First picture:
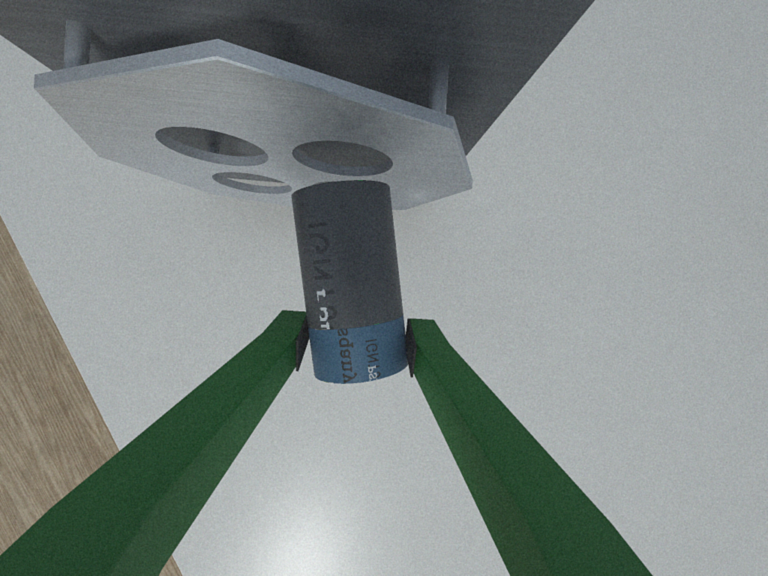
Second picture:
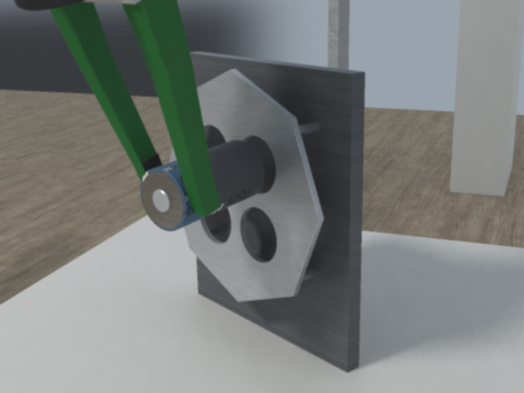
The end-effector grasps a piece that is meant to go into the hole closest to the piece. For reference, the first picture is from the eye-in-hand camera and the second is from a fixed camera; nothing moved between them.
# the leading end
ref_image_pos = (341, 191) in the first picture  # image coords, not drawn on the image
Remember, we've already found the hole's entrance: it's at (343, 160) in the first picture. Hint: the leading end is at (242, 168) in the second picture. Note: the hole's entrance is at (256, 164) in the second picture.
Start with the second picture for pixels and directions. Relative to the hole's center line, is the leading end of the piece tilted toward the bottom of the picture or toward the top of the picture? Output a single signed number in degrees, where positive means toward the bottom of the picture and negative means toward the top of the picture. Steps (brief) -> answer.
Leading end at (242, 168)
50 mm back along its center line: (177, 194)
If it were straight, that would be at (166, 185)
The difference has a component of 10.4 px toward the bottom of the picture
At about 1.95 px/mm, that's 10.4 / 1.95 = 5.3 mm
Its rear end leans asin(5.3 / 50) = 6° that way, so its leading end points toward the top of the picture
Answer: -6

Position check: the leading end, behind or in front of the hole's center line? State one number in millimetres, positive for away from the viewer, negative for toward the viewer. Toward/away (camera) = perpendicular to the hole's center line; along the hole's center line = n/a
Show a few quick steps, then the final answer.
The second picture: leading end at (242, 168), hole at (256, 164)
The first picture: leading end at (341, 191), hole at (343, 160)
Let g be the gap along the axis, d the offset away from the second picture's camera, and s the offset downward in the second picture
s ≈ 0.1 mm
In the second picture it looks 8.2 mm out along the axis: 0.79 g + 0.61 d = 8.2
In the first picture it looks 0.0 mm across the axis (right is positive): -0.92 d + 0.39 s = 0.0
Solving: g = 10.3 mm, d = 0.0 mm
Answer: 0.0

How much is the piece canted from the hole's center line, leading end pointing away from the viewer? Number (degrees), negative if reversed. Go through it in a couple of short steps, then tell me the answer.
Leading end at (242, 168)
50 mm back along its center line: (177, 194)
If it were straight, that would be at (166, 185)
The difference has a component of 7.9 px toward the viewer
At about 1.01 px/mm, that's 7.9 / 1.01 = 7.8 mm
Its rear end leans asin(7.8 / 50) = 9° that way, so its leading end points away from the viewer
Answer: 9

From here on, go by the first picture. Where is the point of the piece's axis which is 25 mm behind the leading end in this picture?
(349, 265)

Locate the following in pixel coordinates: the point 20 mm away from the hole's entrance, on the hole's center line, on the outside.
(339, 220)

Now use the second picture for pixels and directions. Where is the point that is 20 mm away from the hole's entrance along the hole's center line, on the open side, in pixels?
(228, 171)

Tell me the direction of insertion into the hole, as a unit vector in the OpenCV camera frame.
[0.77, -0.20, 0.61]

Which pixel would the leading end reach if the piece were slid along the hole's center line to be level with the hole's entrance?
(256, 165)

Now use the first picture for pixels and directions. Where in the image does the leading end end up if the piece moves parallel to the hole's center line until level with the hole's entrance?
(343, 160)

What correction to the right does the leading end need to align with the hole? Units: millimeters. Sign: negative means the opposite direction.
0.0
